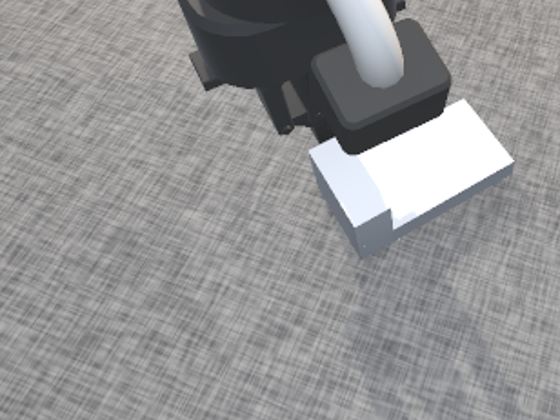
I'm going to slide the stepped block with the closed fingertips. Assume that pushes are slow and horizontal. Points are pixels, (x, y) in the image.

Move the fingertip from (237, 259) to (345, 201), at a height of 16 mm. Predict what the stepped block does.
It slides along with almost no turn.
